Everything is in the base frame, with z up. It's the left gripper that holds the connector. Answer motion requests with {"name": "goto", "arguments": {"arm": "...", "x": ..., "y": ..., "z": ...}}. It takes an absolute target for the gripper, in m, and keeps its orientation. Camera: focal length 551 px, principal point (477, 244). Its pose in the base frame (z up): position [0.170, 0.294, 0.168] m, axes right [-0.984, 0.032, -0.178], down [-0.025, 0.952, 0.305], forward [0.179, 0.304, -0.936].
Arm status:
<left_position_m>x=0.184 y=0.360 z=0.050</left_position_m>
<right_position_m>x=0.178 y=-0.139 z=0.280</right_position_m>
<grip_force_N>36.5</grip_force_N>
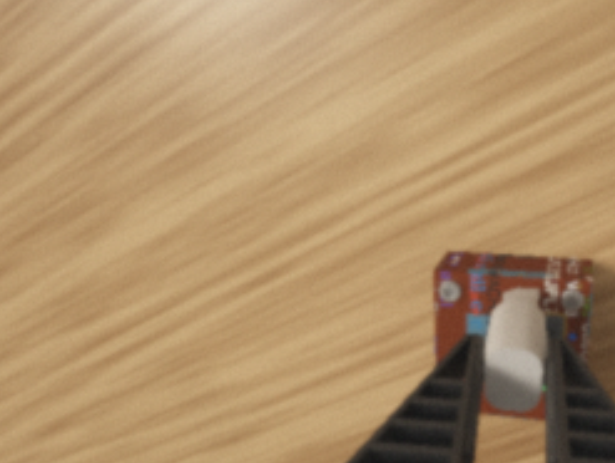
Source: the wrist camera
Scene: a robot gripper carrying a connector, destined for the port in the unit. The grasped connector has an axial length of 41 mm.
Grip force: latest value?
36.5 N
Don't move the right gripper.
{"name": "goto", "arguments": {"arm": "right", "x": 0.178, "y": -0.139, "z": 0.280}}
